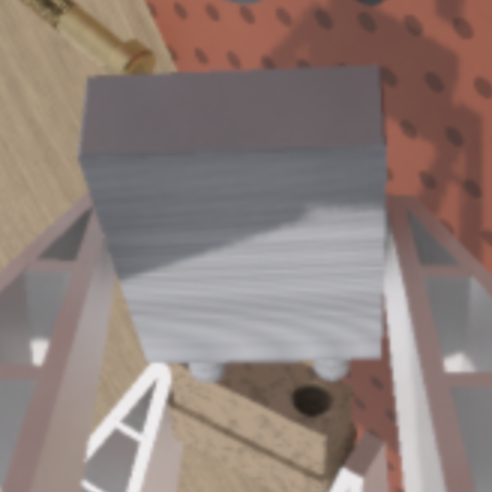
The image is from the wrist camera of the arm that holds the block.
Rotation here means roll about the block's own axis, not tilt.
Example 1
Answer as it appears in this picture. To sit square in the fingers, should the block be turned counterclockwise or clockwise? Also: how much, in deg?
0°
